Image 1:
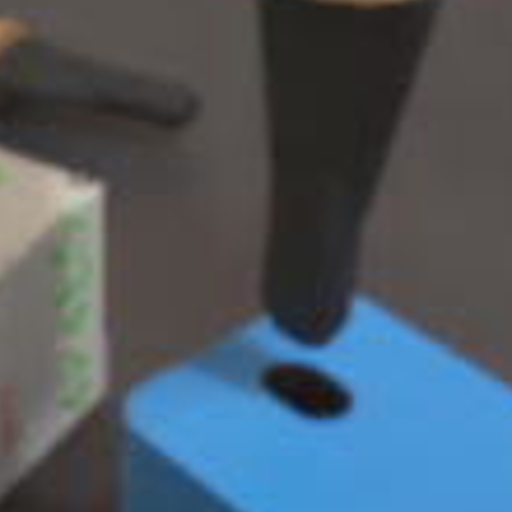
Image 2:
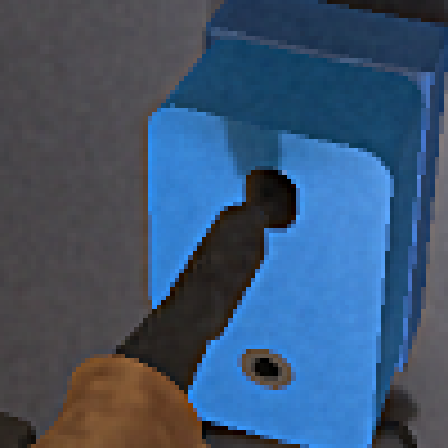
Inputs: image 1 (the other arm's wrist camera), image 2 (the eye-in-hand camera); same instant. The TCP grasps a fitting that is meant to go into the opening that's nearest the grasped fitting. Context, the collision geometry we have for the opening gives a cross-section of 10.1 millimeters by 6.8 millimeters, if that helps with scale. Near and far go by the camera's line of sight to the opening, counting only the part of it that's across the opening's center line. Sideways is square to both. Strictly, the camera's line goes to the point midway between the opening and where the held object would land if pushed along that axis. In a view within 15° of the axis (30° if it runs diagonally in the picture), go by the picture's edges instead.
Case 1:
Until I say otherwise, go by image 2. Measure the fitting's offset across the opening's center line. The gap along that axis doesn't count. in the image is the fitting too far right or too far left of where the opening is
too far left
